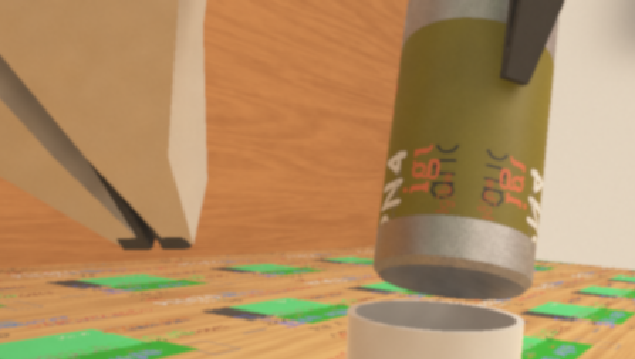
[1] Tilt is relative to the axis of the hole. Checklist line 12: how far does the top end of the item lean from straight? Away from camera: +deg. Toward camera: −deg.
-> 20°
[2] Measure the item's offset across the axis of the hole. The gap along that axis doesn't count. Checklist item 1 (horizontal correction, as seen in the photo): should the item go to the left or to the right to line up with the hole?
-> Left
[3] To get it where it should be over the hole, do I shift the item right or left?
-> left
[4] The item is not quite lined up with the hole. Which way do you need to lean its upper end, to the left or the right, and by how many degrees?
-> To the left, 3°
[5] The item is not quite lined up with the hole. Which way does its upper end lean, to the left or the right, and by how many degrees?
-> To the right, 3°
